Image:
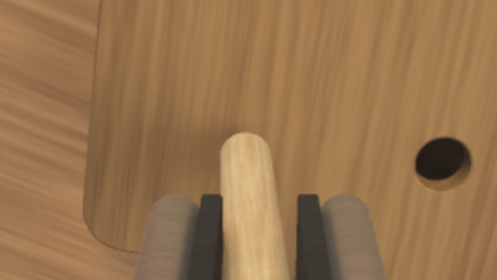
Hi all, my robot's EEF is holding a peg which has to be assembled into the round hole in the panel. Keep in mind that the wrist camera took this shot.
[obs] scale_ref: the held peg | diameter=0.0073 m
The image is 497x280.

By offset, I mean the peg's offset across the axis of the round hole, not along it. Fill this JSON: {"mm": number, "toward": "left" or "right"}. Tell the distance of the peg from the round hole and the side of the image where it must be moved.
{"mm": 28, "toward": "right"}

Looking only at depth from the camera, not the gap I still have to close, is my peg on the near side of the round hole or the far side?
It's on the near side.

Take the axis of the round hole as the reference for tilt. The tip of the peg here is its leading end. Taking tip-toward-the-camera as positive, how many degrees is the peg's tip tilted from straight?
6 degrees

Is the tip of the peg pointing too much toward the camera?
Yes

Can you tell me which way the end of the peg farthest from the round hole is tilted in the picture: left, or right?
Right
